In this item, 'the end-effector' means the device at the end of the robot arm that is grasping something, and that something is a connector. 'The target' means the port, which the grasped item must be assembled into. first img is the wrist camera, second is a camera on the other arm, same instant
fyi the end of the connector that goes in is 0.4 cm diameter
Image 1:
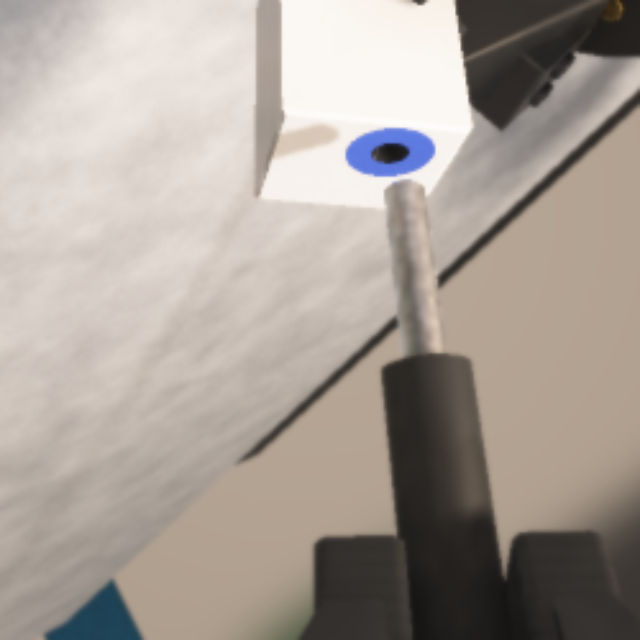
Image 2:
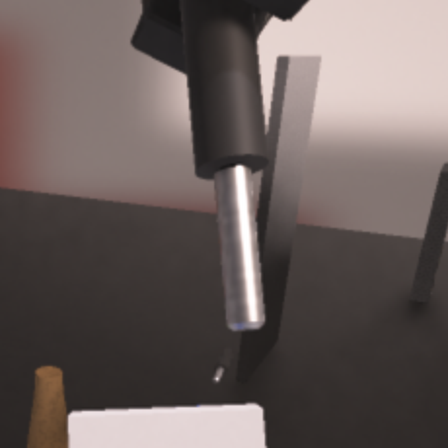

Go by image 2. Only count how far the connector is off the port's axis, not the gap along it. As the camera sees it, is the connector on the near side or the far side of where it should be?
the far side
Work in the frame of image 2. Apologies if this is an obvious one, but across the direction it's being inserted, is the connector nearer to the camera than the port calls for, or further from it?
further
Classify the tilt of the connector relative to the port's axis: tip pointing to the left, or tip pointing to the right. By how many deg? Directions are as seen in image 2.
Right, 1.2 degrees
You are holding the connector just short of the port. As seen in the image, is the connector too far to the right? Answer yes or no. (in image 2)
Yes
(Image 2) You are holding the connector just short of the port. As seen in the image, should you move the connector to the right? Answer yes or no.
No
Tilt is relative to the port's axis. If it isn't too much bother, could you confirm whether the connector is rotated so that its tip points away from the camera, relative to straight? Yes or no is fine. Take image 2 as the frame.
Yes
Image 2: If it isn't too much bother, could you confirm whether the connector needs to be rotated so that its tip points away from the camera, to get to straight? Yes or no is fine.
No
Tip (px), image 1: [403, 186]
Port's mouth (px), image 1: [390, 153]
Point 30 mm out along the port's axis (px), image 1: [413, 429]
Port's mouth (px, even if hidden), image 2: [189, 408]
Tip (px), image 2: [246, 329]
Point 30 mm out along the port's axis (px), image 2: [172, 136]
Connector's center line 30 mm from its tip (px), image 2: [221, 63]
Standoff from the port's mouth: 8.3 mm
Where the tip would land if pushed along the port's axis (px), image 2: [252, 405]
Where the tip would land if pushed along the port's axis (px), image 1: [396, 115]
